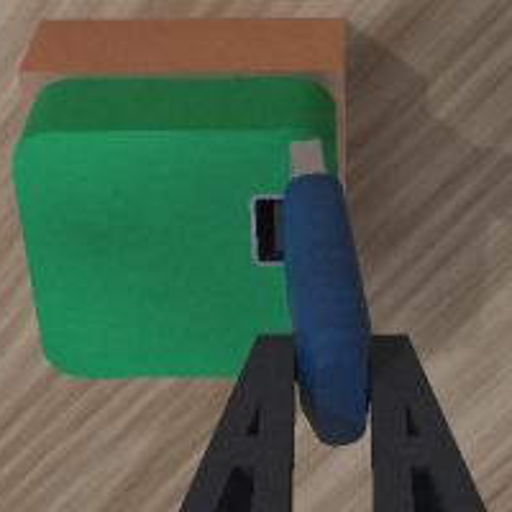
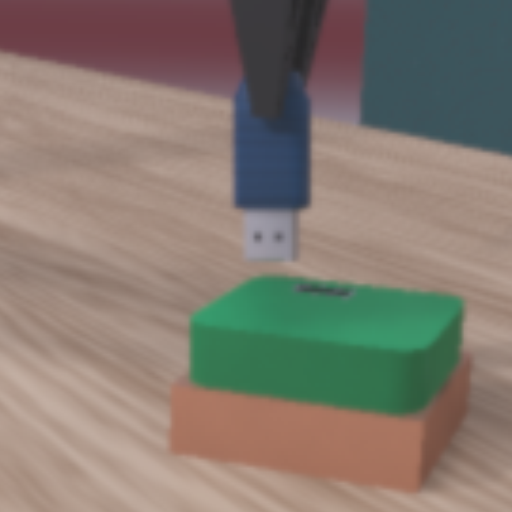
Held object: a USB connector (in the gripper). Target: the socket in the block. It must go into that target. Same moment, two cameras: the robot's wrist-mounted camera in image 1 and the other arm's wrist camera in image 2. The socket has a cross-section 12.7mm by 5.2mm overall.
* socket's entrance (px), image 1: x=273, y=230
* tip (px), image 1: x=305, y=174
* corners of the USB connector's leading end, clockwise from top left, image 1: x=289, y=140, x=320, y=138, x=321, y=207, x=290, y=210
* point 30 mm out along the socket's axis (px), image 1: x=262, y=392
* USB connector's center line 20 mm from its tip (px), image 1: x=319, y=266
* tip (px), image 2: x=271, y=260
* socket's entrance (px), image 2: x=323, y=290
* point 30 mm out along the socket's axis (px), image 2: x=330, y=158
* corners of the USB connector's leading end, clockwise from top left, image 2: x=244, y=260, x=251, y=259, x=299, y=260, x=292, y=262
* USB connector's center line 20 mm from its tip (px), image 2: x=271, y=174
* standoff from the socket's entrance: 4.4 mm
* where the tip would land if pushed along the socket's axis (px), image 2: x=271, y=278
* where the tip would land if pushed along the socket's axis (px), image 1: x=306, y=155
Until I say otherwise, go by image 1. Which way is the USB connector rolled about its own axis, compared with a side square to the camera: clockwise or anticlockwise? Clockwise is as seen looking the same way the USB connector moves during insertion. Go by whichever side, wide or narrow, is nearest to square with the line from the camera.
clockwise
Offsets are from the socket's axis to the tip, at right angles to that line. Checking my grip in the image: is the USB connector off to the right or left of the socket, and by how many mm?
Right, 4.4 mm
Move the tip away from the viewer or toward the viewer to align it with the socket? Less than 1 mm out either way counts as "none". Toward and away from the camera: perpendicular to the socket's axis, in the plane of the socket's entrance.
away
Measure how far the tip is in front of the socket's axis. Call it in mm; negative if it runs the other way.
14.9
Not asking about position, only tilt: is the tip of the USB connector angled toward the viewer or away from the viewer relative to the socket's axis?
away
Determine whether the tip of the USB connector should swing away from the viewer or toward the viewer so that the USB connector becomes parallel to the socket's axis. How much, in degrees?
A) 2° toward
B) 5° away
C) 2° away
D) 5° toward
D
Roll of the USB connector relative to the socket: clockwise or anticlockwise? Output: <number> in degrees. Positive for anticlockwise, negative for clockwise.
-1
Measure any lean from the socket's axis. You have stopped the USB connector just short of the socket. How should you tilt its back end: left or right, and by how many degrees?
Left, 6°
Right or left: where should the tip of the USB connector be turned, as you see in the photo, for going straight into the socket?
right
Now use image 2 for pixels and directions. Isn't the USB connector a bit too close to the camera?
No
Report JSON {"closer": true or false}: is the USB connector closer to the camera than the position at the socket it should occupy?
{"closer": false}
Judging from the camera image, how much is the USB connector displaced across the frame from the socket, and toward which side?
12.3 mm toward the left
